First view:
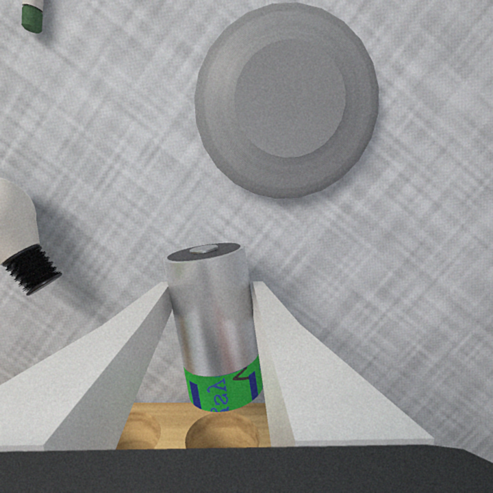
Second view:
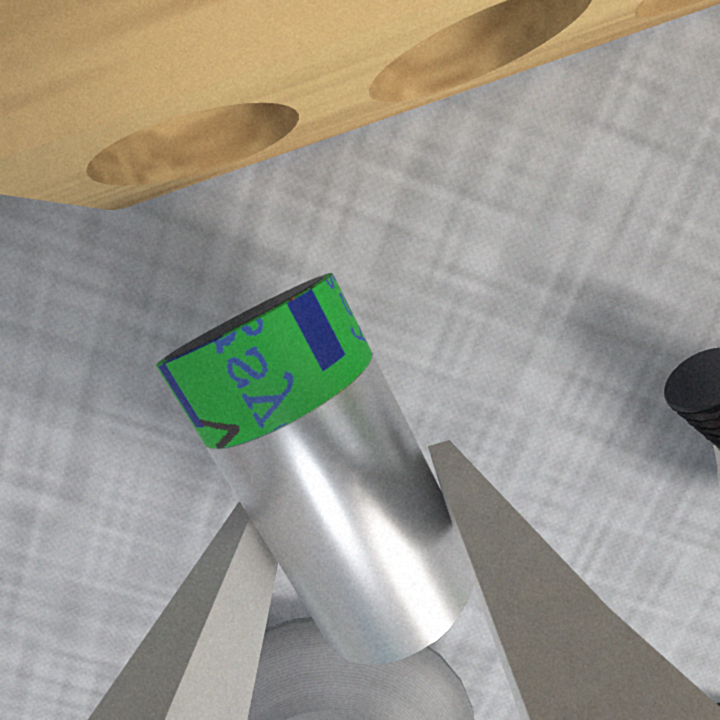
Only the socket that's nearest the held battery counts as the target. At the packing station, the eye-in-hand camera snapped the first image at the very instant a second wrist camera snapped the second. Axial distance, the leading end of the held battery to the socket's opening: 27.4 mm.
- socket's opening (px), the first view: (222,437)
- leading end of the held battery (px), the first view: (226,386)
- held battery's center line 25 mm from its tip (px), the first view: (217,333)
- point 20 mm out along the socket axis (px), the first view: (222,398)
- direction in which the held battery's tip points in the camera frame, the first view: [0.14, 0.97, 0.17]
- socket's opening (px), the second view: (198,149)
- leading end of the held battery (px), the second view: (245,315)
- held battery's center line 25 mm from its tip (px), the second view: (313,437)
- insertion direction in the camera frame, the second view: [-0.31, -0.93, -0.22]
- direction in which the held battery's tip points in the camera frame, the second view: [-0.44, -0.87, -0.23]
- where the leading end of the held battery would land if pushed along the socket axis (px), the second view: (183,150)
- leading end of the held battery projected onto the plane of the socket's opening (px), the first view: (226,441)
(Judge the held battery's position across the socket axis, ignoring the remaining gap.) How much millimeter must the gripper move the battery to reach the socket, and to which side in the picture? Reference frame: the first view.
1.8 mm to the left
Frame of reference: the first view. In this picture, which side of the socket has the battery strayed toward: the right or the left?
It has strayed toward the right.
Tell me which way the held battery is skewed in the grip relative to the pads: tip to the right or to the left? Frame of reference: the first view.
right
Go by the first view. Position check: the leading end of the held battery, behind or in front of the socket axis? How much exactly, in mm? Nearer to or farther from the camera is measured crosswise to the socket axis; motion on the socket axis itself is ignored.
2.2 mm in front
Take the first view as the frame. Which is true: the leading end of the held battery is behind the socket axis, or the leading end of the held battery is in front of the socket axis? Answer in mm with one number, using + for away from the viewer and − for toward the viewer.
-2.2
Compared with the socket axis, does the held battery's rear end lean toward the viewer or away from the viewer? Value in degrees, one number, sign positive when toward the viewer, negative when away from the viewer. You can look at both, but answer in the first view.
-1
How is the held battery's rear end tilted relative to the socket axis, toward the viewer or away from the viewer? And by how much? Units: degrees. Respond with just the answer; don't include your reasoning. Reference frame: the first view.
1 degree away
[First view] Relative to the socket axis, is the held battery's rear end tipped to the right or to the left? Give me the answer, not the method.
left
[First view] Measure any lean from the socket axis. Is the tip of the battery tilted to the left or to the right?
The tip is tilted to the right.
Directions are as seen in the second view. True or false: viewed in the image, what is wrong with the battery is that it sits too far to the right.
False
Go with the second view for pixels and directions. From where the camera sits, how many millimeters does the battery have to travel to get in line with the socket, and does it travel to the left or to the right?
2.3 mm, to the right
